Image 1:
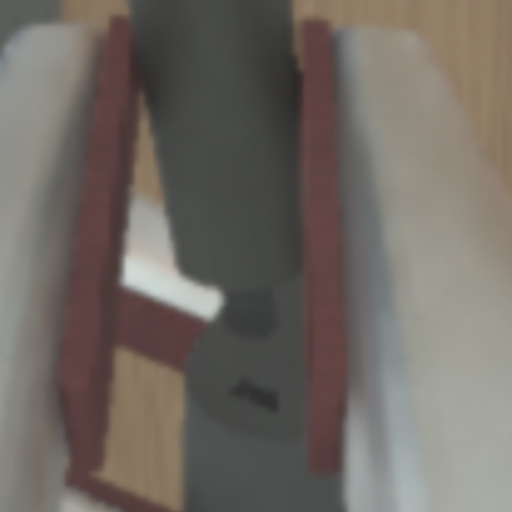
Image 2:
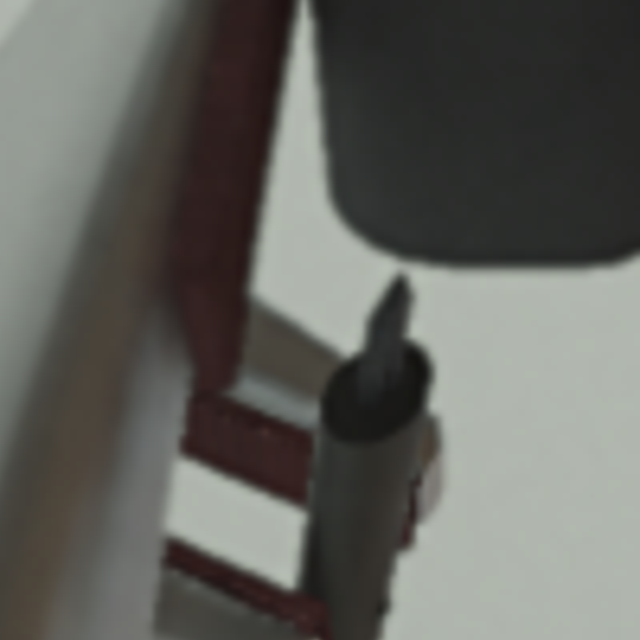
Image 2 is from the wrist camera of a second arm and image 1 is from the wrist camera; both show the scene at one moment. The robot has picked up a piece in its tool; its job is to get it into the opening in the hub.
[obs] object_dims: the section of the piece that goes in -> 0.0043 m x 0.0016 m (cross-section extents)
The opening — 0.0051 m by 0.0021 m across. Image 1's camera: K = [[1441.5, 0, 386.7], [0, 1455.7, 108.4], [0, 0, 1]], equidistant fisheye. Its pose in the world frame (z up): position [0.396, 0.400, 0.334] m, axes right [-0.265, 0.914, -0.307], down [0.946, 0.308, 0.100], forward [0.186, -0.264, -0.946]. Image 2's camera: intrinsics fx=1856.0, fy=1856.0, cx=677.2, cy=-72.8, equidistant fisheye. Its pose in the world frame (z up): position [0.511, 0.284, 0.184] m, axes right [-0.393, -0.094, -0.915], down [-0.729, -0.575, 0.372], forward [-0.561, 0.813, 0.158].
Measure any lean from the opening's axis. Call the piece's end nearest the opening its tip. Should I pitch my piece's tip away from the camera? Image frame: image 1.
No.

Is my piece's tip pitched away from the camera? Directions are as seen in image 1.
Yes.

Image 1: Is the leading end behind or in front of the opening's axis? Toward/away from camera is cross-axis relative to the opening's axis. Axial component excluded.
in front

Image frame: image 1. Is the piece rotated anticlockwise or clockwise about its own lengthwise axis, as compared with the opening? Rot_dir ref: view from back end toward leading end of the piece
anticlockwise

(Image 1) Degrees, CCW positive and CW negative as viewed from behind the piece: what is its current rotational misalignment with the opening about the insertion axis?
23.8°

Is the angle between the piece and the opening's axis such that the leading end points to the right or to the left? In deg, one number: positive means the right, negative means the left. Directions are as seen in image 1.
7.0

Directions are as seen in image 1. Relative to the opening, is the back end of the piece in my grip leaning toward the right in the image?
No
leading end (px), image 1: (254, 336)
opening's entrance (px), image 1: (256, 393)
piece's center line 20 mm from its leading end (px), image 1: (231, 172)
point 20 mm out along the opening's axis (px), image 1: (268, 221)
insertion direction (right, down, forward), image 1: [-0.11, 0.81, 0.58]
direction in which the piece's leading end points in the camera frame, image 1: [0.01, 0.71, 0.70]
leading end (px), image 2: (398, 279)
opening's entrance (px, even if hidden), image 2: (413, 179)
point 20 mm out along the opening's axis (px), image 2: (429, 400)
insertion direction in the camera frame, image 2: [0.05, -0.82, -0.57]
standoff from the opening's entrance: 8.4 mm
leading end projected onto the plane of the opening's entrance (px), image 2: (390, 179)
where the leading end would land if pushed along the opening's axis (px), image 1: (250, 403)
